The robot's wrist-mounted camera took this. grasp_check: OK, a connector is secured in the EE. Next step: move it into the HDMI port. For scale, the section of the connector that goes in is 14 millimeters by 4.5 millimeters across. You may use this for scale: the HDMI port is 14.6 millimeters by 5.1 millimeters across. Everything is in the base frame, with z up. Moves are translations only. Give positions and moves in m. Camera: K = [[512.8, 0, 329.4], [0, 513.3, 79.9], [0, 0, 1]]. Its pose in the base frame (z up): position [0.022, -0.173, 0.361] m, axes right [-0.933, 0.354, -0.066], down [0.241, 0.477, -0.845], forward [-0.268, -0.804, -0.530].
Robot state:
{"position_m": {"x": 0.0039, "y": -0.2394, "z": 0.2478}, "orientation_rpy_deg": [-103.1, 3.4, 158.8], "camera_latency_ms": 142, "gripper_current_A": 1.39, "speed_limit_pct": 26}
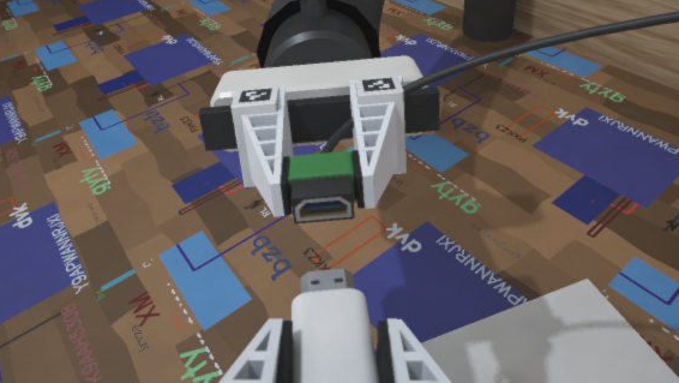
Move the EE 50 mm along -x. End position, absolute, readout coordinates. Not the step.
{"x": -0.0461, "y": -0.2394, "z": 0.2478}
